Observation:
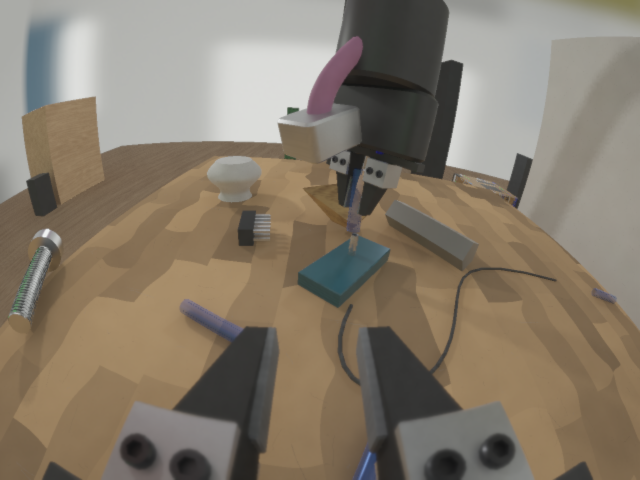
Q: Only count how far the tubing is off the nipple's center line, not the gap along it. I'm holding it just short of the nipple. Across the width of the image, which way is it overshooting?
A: To the left.
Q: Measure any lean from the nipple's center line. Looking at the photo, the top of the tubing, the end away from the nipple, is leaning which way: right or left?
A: left
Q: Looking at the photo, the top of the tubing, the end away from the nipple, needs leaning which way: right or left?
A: right
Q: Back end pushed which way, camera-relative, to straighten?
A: Toward the camera.
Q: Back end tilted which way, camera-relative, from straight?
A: Away from the camera.
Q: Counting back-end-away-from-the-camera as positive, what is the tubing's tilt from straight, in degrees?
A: 8 degrees
